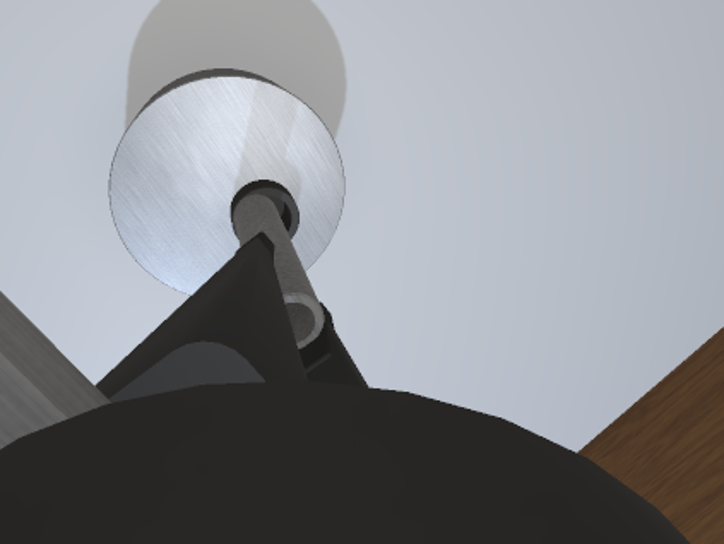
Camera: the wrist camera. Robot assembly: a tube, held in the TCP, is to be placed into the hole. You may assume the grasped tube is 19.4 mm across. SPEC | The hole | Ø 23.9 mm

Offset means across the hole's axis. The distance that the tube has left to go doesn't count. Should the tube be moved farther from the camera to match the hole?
Yes
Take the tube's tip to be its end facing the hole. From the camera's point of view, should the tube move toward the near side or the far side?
Toward the far side.
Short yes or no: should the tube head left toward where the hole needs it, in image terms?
No
